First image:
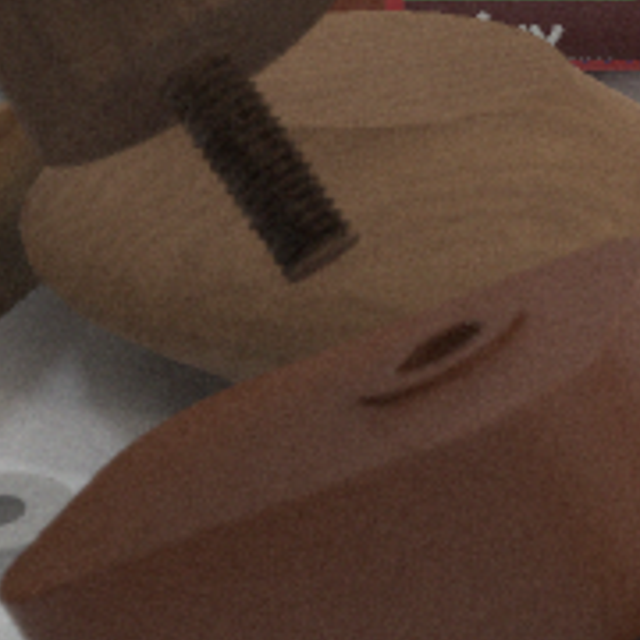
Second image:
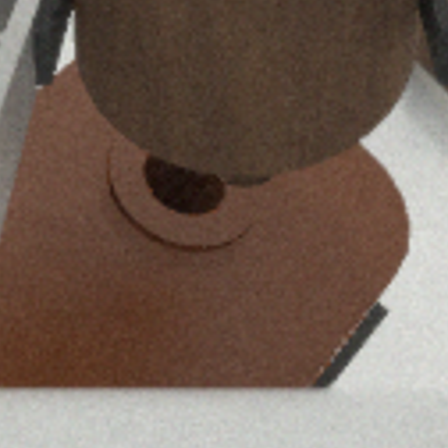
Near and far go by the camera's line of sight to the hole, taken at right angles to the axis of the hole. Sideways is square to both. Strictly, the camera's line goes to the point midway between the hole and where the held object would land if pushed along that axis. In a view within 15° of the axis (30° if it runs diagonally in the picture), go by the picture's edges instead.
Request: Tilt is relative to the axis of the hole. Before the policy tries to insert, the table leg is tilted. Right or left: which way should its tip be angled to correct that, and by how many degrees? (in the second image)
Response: Left, 16 degrees
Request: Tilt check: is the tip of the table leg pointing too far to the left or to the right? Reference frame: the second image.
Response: right
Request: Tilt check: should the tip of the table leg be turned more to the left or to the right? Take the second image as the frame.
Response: left
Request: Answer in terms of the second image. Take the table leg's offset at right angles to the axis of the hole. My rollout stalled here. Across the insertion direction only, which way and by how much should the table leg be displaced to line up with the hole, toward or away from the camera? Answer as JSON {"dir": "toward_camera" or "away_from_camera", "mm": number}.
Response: {"dir": "away_from_camera", "mm": 4.2}
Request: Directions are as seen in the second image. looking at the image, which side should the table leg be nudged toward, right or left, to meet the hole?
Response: left
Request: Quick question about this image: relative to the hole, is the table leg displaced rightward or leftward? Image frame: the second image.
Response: It's displaced rightward.
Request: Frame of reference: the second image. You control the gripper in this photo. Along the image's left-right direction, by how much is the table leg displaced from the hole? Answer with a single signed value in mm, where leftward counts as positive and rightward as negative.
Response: -4.3 mm
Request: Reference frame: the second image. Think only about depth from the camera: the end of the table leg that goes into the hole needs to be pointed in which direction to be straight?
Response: Toward the camera
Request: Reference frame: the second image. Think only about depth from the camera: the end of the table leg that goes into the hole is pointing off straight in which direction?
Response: Away from the camera
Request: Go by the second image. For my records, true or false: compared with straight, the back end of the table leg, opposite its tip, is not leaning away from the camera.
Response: True
